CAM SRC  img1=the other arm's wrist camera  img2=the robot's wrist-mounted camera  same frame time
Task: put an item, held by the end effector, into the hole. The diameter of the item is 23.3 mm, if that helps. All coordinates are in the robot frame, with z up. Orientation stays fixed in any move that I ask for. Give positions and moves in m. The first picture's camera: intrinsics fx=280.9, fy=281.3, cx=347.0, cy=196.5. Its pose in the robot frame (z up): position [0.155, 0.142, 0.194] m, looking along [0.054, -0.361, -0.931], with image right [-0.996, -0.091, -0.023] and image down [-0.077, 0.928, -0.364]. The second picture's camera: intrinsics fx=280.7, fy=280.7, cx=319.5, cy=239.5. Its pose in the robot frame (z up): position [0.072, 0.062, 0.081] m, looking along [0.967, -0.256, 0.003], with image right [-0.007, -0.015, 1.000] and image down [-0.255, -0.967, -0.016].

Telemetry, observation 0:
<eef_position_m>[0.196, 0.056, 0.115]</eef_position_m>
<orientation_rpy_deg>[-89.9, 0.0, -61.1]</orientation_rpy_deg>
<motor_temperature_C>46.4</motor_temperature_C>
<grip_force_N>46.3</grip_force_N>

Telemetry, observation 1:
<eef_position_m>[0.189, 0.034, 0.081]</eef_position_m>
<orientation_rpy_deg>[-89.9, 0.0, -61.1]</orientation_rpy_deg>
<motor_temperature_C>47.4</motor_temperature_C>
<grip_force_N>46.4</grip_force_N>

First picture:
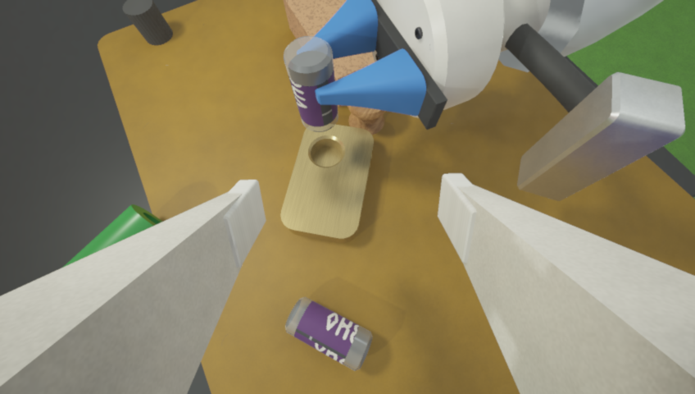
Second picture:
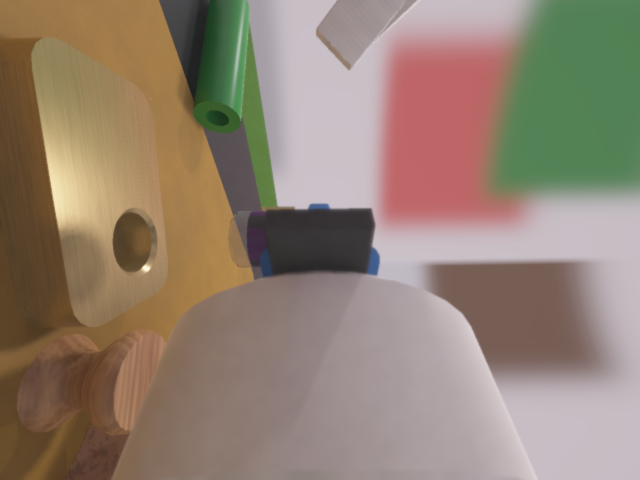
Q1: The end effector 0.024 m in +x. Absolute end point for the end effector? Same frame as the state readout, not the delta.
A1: [0.213, 0.034, 0.081]
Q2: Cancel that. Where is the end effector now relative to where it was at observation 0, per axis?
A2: [-0.007, -0.022, -0.034]
